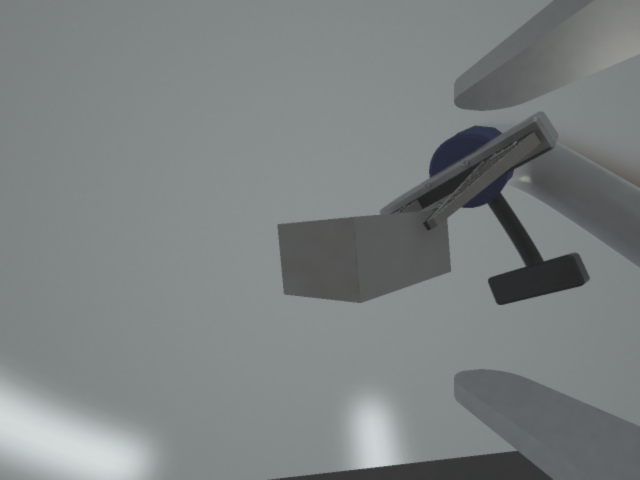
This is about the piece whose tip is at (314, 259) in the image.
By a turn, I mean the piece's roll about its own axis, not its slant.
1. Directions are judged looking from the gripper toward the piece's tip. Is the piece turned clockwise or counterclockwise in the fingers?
counterclockwise

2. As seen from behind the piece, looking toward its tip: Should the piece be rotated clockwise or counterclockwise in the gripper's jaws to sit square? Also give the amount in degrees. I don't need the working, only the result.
clockwise, 21.7 deg

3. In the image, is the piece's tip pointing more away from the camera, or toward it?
toward
